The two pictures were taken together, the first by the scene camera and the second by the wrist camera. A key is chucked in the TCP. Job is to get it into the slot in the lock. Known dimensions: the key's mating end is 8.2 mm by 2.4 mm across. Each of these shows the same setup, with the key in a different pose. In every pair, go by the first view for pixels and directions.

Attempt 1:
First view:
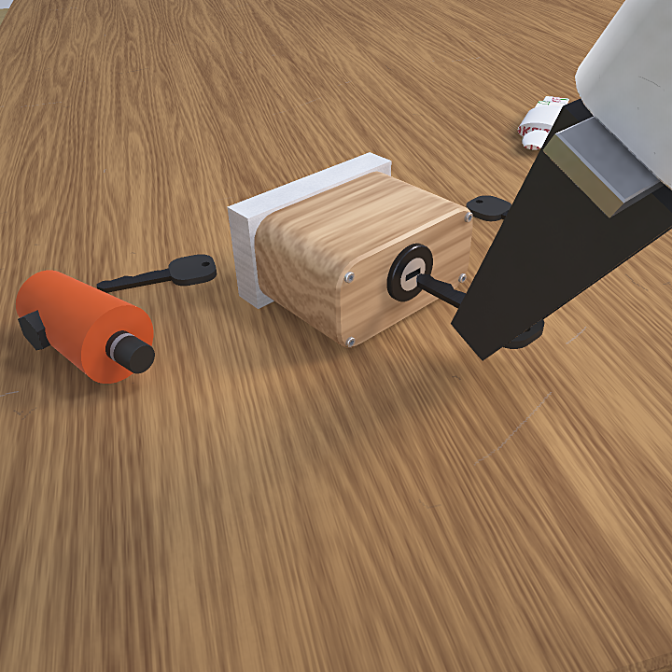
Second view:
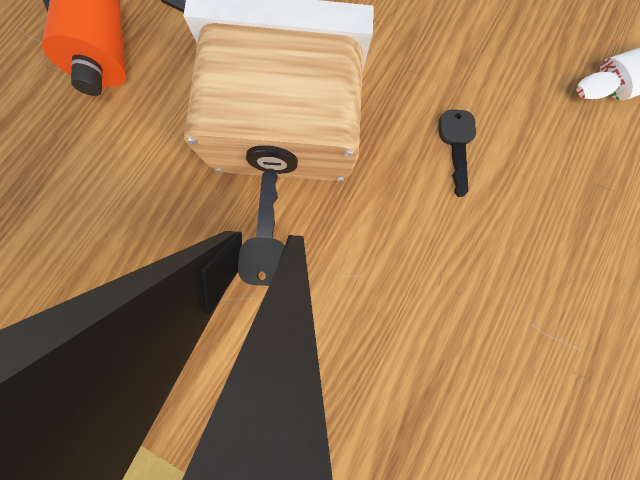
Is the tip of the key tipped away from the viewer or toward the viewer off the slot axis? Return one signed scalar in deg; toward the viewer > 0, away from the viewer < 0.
0.0

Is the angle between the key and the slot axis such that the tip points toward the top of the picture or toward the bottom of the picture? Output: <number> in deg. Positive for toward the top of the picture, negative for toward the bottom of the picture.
0.0

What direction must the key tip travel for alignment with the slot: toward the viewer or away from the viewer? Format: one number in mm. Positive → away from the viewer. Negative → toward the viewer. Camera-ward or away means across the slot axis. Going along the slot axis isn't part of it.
0.0

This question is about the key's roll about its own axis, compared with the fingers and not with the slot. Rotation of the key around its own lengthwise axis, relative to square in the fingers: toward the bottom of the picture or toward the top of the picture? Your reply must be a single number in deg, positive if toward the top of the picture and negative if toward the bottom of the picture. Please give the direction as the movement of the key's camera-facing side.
0.0

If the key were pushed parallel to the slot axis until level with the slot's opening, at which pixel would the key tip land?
[413, 274]

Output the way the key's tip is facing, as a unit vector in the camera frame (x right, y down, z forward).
[-0.66, -0.44, 0.61]

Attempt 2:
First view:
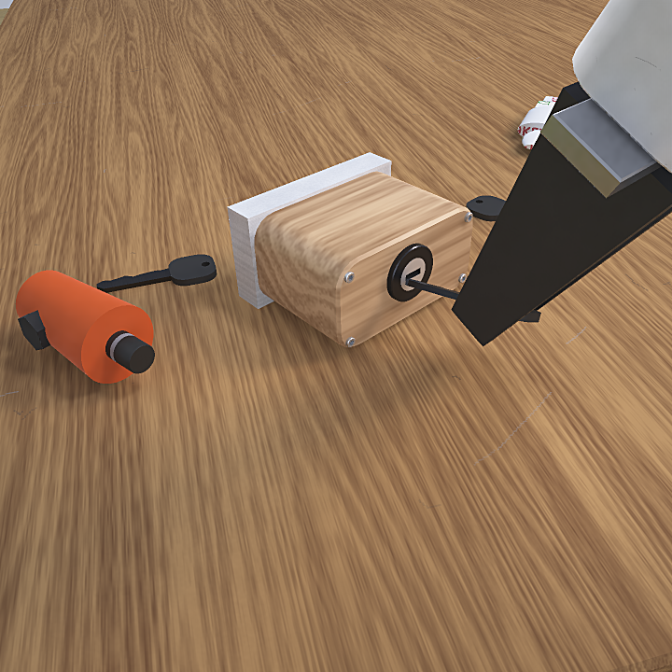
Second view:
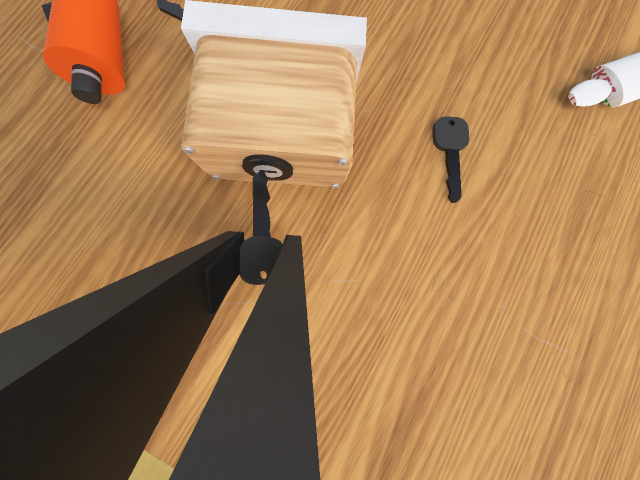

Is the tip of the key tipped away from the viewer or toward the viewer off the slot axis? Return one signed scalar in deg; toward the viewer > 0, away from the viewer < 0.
1.5

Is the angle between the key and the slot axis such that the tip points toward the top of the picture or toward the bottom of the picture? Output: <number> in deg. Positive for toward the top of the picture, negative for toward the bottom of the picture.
-10.2

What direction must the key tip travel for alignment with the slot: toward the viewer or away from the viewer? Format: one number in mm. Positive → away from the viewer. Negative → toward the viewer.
1.7

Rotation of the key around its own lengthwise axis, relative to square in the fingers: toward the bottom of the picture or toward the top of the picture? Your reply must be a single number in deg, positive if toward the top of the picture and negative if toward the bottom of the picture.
27.7

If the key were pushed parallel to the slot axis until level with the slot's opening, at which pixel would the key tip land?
[406, 281]

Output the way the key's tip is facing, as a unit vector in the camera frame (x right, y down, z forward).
[-0.75, -0.28, 0.60]

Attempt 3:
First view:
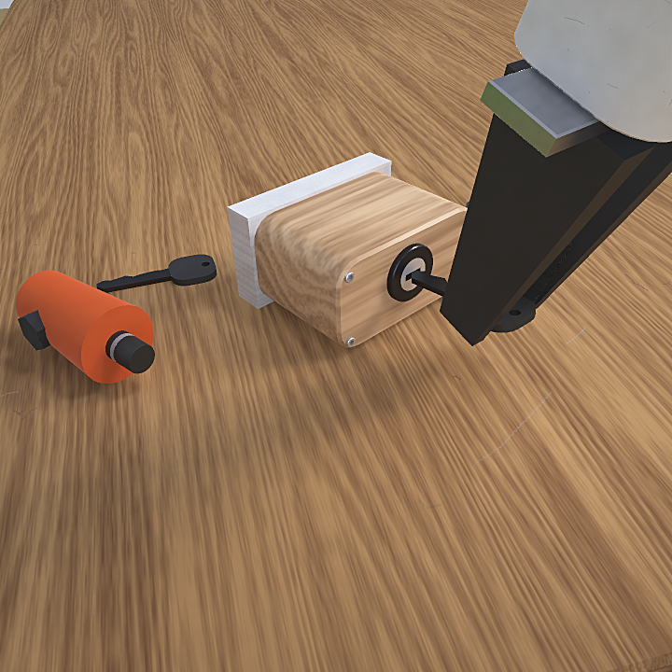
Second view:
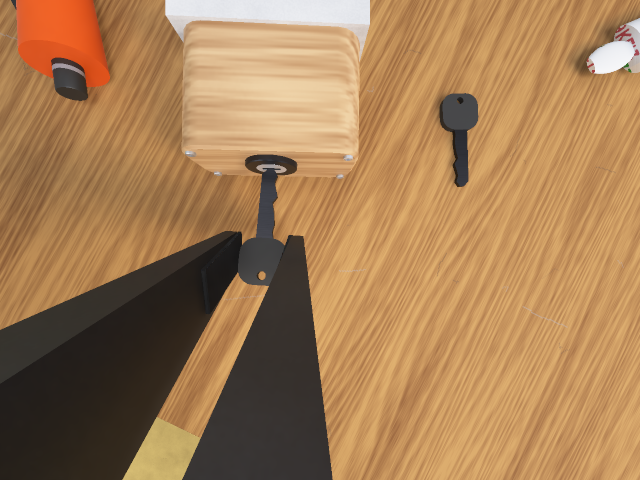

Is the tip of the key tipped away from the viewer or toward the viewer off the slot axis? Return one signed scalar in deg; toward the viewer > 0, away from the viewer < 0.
-6.9

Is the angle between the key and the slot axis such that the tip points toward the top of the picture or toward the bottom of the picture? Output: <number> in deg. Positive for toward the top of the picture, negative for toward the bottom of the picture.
-3.5

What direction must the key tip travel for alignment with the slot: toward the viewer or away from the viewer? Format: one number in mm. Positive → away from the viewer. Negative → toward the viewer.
0.1

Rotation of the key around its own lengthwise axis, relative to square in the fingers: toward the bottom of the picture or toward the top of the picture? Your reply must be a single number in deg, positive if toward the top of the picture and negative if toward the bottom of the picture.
0.0

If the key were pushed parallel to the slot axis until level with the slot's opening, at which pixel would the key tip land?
[413, 274]

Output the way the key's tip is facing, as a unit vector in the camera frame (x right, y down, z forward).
[-0.62, -0.36, 0.70]

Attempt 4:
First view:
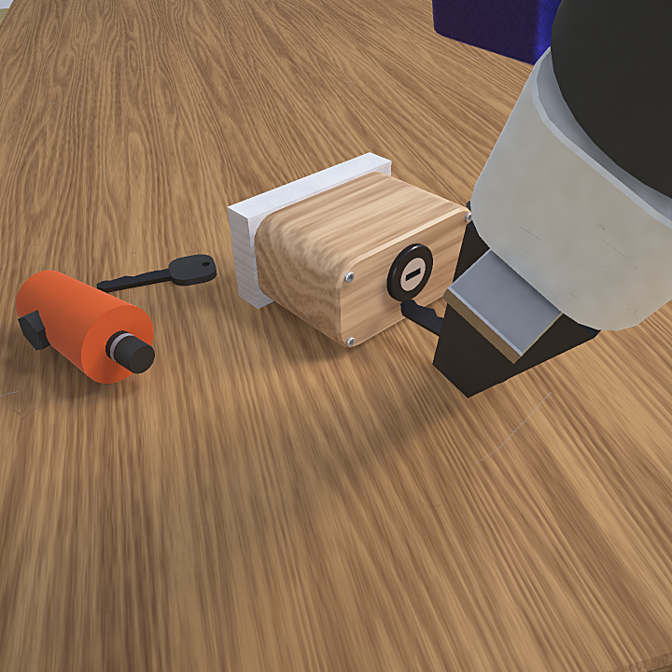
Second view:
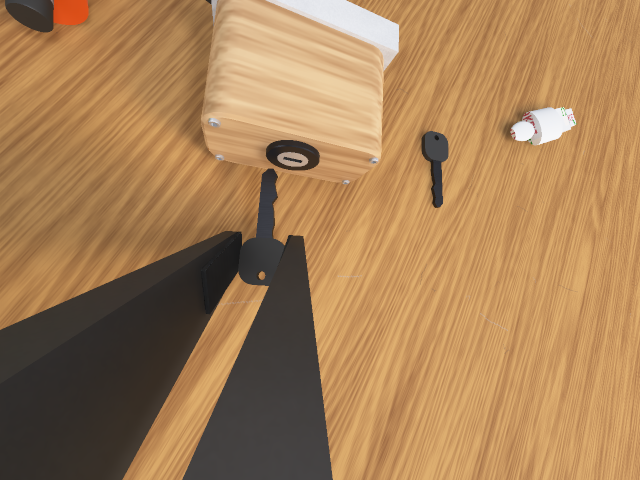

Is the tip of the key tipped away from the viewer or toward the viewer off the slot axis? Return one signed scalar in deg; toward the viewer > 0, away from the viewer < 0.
0.0

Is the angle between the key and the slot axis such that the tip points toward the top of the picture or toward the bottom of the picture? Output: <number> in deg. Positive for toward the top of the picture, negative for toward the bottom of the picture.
0.0

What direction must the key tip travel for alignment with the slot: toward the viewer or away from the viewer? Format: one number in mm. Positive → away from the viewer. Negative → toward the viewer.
0.2

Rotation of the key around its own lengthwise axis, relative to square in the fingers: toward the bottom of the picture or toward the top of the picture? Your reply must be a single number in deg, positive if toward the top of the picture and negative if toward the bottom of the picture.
-4.7

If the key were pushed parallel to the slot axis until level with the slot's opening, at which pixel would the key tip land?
[398, 300]

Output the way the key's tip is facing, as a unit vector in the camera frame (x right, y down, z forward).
[-0.66, -0.44, 0.61]
